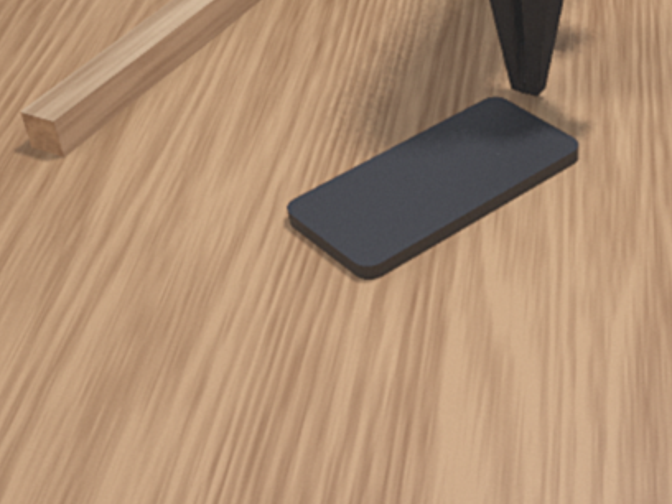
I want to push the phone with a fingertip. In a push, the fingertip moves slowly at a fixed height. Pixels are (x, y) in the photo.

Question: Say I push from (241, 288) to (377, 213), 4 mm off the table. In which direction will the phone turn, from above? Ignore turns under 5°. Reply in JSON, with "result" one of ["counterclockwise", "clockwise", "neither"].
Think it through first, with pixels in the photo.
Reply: In the photo, it goes mostly right.
The center of mass is at (437, 181).
The push's line passes through the center of mass.
Pushing right, through the center of mass, slides it with almost no turn.
Answer: {"result": "neither"}
